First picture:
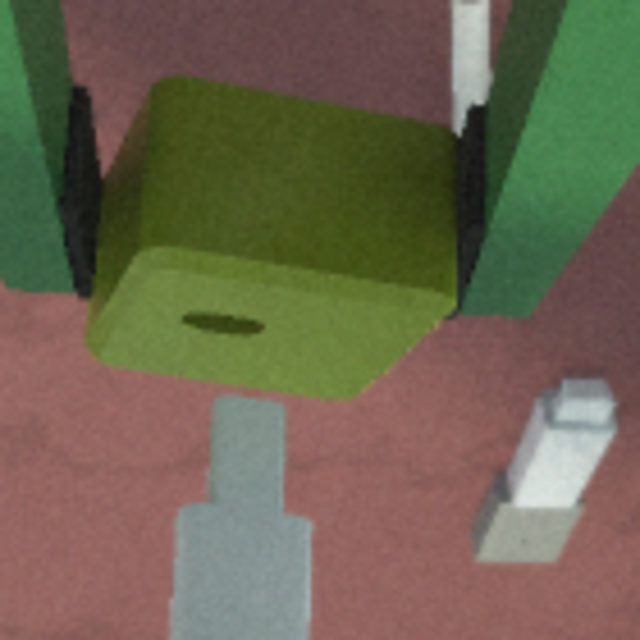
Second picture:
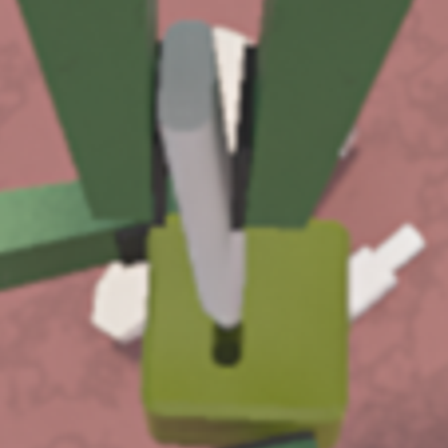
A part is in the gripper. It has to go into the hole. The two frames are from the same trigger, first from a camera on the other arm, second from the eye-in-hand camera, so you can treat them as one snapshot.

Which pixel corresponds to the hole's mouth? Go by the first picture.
(223, 324)

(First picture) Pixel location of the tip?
(249, 404)

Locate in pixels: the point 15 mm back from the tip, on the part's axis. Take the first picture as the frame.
(242, 581)

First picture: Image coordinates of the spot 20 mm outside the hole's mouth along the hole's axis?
(207, 560)

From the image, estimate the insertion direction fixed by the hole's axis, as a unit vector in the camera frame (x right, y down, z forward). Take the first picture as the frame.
[0.07, -0.95, 0.31]

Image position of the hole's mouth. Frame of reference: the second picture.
(227, 341)

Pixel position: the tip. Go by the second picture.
(228, 302)

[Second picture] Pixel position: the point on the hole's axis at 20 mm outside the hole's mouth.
(226, 282)

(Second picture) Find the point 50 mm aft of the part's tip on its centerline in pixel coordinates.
(192, 104)

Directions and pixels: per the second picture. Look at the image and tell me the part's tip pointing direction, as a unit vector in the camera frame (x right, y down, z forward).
[0.16, 0.32, 0.93]

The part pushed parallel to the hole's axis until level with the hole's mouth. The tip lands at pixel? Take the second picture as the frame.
(228, 320)

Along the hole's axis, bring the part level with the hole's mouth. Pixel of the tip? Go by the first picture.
(254, 329)

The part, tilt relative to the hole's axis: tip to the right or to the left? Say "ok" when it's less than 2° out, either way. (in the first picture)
ok

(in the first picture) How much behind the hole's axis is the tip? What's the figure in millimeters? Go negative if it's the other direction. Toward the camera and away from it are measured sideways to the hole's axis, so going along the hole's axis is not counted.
1

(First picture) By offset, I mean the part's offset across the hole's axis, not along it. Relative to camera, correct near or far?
Near

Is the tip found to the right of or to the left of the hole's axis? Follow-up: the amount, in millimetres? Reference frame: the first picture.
right, 3 mm

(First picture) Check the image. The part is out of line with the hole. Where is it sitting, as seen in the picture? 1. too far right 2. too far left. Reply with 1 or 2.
1

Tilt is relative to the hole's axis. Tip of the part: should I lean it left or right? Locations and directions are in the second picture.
Left.

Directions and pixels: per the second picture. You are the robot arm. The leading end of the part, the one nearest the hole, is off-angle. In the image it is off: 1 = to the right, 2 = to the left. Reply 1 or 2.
1
